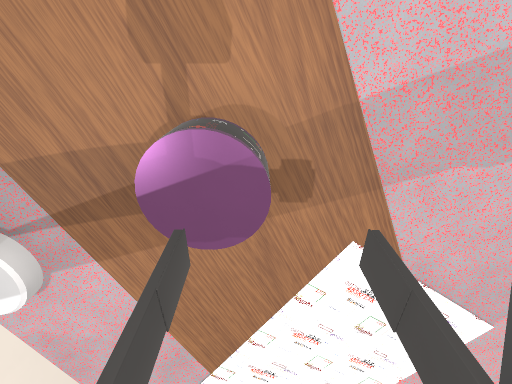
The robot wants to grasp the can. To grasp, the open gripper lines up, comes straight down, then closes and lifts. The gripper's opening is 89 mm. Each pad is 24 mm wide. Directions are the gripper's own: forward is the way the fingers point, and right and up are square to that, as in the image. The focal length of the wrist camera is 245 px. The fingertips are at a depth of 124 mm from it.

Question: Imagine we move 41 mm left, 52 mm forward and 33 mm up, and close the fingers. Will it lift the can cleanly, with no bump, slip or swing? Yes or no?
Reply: Yes
